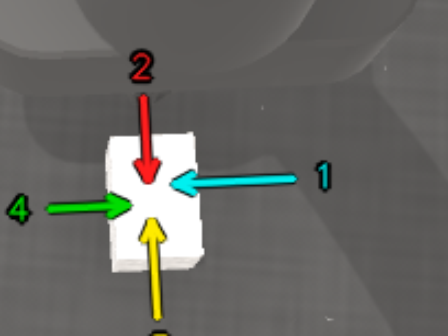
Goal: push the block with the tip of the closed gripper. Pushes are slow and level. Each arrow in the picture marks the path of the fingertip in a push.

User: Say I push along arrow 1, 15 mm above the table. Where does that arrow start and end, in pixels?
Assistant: From (293, 178) to (175, 184)

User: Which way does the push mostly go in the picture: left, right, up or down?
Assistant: left

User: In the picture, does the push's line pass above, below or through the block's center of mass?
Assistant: Above it

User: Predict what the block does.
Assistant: It slides, and turns counterclockwise by about 10° (seen from above).
